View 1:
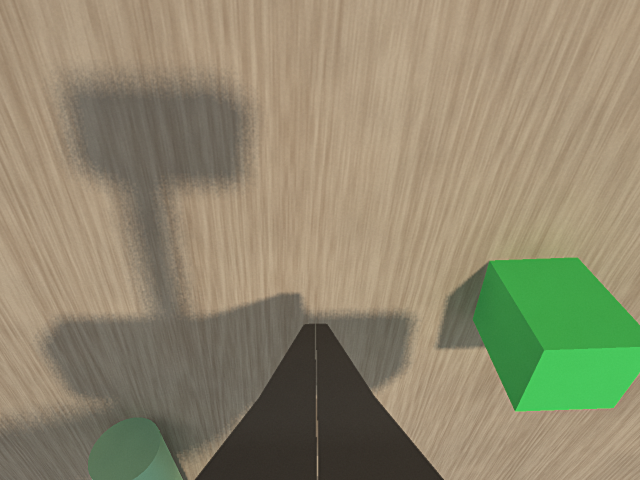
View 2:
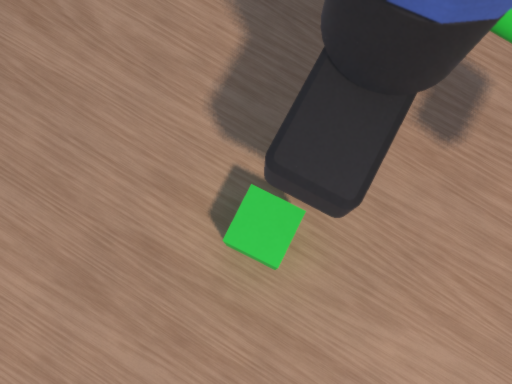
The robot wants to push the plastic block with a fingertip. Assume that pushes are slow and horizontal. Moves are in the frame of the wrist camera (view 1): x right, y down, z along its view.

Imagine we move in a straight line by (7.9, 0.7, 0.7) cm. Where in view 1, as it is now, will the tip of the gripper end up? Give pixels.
(542, 343)

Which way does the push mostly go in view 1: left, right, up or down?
right

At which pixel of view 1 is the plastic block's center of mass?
(548, 330)

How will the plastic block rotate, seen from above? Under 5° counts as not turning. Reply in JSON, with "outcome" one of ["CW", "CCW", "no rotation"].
{"outcome": "no rotation"}

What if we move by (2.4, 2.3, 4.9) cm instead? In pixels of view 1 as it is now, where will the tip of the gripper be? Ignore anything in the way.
(369, 352)

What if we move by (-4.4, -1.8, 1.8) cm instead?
(200, 269)

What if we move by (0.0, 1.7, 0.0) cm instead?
(315, 377)
